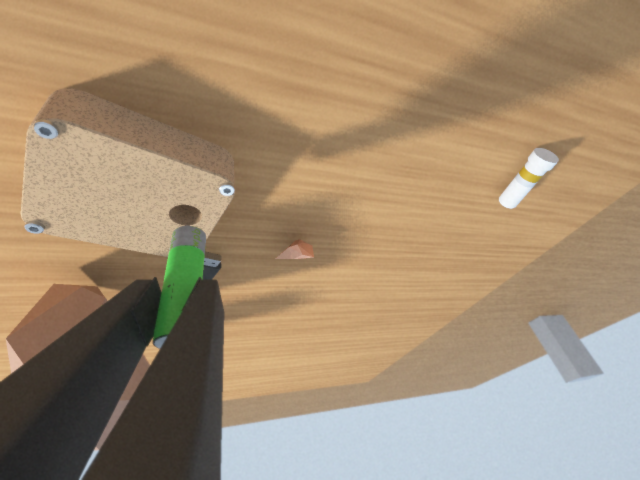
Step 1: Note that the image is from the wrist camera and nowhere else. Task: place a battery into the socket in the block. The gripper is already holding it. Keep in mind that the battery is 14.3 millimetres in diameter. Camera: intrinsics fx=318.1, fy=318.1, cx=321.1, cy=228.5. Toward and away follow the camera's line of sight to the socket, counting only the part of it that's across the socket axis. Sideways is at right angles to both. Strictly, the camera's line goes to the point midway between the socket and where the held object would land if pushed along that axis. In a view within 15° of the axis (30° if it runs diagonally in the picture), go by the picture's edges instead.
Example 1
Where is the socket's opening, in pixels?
(185, 215)

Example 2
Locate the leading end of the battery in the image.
(189, 235)

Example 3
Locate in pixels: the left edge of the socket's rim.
(168, 213)

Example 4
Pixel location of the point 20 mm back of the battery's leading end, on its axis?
(184, 272)

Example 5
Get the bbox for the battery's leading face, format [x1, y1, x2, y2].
[172, 224, 206, 245]

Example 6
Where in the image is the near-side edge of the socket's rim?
(186, 204)

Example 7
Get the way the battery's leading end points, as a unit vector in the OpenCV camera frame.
[-0.16, -0.75, 0.64]

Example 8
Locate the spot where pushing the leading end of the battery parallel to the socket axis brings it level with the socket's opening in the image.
(191, 210)

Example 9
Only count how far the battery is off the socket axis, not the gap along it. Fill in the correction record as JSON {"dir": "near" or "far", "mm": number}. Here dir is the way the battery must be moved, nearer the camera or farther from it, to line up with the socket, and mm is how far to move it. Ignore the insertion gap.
{"dir": "far", "mm": 3.8}

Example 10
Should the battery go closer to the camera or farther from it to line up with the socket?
Farther

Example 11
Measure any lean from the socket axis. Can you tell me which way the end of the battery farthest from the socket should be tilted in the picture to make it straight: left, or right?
Right

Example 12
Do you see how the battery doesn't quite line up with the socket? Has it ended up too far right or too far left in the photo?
It's ended up too far right.

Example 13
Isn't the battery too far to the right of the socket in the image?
Yes
